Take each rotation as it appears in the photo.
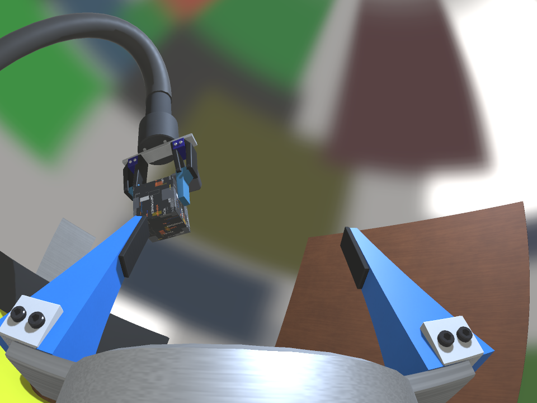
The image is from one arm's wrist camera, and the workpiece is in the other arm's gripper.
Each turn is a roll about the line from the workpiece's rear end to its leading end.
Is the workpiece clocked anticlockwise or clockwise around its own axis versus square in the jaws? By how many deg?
5° clockwise

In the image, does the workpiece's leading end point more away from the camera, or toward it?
Toward
